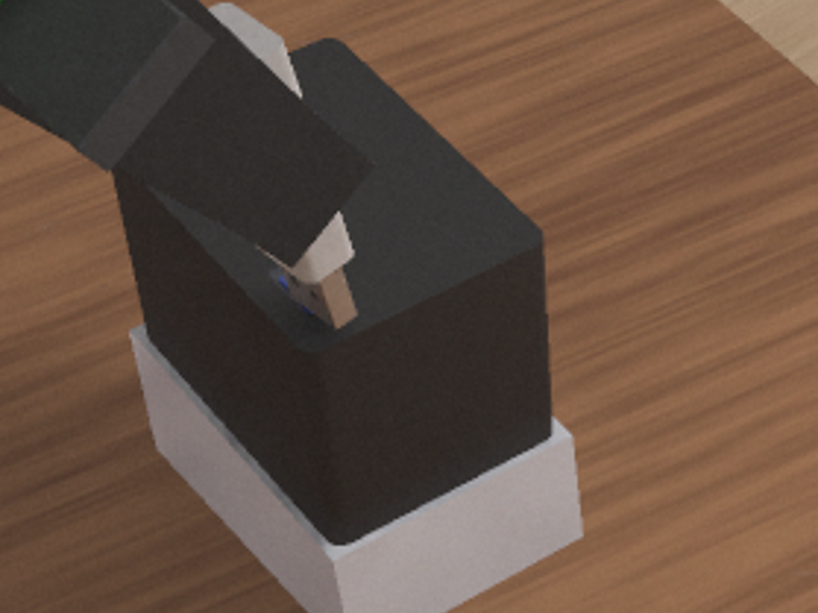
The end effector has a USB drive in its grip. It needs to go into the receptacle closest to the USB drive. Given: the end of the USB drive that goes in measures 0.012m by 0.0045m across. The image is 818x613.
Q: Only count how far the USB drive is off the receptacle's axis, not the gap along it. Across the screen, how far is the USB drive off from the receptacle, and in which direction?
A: 3.0 mm to the right
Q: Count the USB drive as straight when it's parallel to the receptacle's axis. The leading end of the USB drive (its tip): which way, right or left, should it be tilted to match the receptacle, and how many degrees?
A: Left, 8°
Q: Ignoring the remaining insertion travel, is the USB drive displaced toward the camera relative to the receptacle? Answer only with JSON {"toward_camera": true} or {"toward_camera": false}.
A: {"toward_camera": true}
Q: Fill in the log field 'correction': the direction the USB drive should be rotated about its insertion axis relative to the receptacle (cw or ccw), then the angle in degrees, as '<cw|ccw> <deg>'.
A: cw 6
